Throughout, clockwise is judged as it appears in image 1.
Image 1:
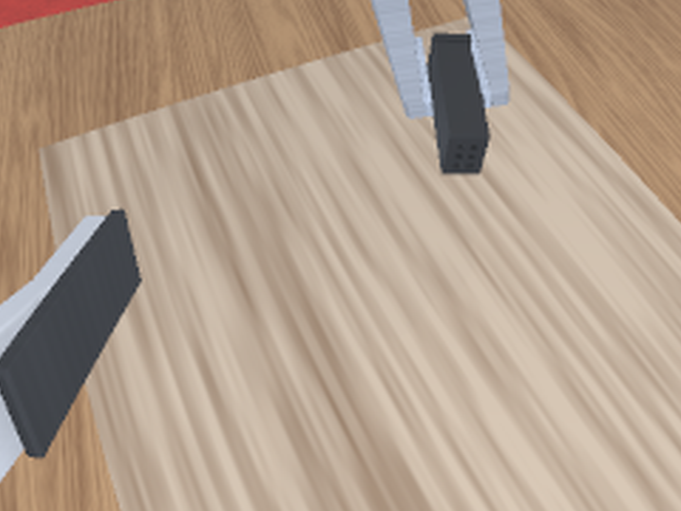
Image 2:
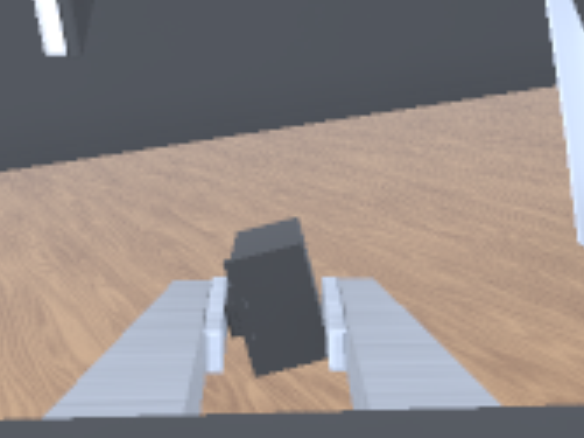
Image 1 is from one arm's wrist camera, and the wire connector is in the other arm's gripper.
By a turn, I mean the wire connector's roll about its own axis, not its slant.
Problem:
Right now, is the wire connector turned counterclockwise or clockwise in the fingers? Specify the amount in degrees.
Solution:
14° clockwise
